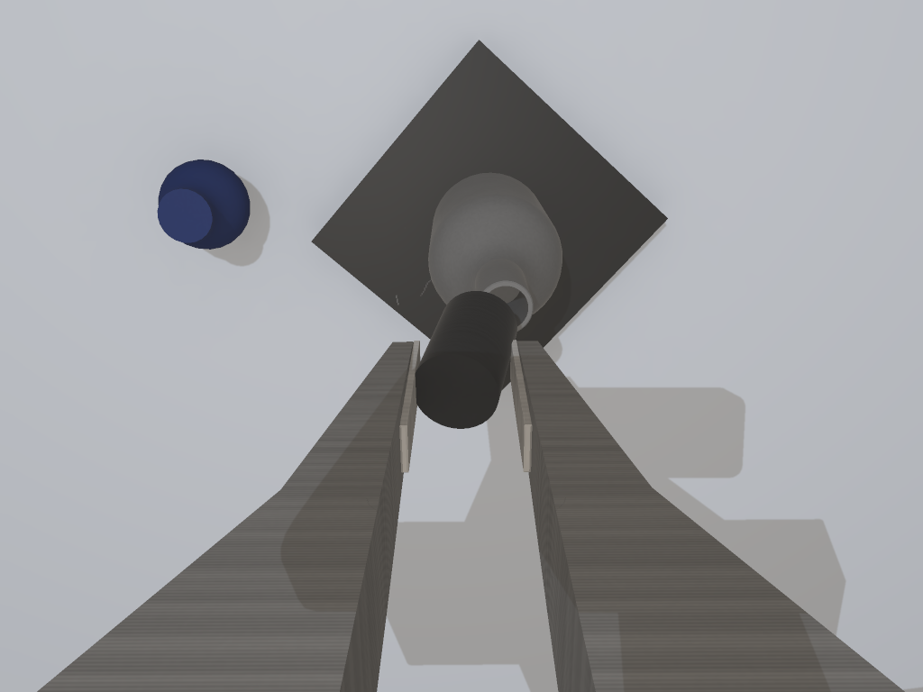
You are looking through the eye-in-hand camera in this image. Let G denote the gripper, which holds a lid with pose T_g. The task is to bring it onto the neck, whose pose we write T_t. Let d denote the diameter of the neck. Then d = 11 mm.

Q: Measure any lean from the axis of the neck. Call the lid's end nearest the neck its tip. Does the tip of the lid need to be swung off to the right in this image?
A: No.
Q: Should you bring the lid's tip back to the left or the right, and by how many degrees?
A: The left, 13°
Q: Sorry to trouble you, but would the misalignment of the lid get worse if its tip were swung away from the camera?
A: No
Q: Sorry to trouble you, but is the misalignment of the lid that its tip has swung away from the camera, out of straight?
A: No
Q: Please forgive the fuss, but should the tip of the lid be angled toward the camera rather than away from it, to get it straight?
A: No
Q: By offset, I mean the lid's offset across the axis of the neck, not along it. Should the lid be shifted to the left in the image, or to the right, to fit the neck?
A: It should be shifted to the right.
